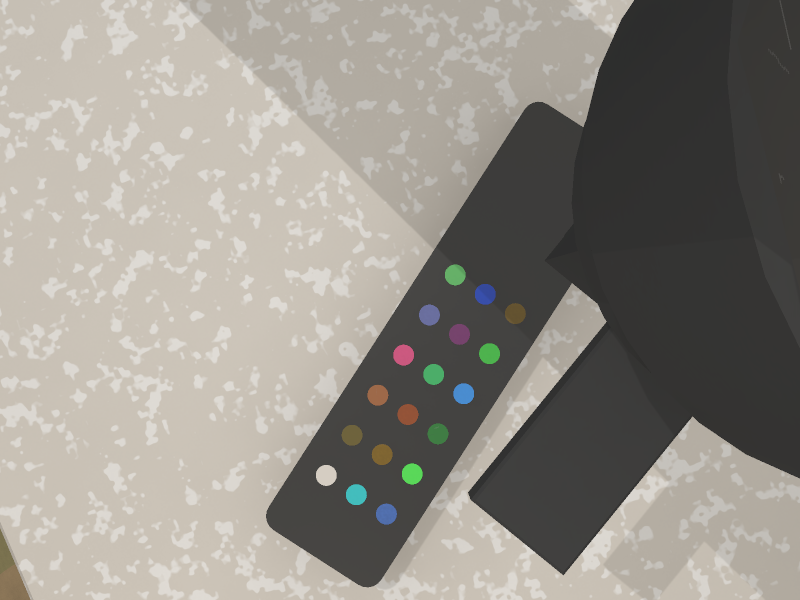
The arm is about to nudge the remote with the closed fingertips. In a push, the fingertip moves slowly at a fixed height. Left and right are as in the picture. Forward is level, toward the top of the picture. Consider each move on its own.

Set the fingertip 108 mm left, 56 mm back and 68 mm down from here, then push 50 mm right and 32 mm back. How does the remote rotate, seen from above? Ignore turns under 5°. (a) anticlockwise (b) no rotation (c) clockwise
a

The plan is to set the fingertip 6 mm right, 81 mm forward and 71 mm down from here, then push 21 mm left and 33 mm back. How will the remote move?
It slides along with almost no turn.

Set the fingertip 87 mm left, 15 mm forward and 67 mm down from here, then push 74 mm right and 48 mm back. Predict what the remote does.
It slides, and turns clockwise by about 35° (seen from above).

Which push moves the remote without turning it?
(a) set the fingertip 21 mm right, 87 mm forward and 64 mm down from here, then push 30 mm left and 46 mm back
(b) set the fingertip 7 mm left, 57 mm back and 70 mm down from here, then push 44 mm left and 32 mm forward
(a)

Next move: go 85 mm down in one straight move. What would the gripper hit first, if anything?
The remote

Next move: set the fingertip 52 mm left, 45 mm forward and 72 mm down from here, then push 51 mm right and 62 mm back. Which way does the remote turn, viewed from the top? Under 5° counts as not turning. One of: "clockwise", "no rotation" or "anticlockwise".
clockwise

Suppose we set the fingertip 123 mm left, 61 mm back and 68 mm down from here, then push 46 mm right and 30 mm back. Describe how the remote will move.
It slides, and turns counterclockwise by about 20° (seen from above).

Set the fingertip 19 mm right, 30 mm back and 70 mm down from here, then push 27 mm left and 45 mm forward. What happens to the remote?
It slides, and turns counterclockwise by about 20° (seen from above).

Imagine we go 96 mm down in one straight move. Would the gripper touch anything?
Yes

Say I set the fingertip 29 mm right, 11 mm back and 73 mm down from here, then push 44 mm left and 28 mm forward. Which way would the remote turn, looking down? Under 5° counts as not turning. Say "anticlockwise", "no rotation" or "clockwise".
anticlockwise
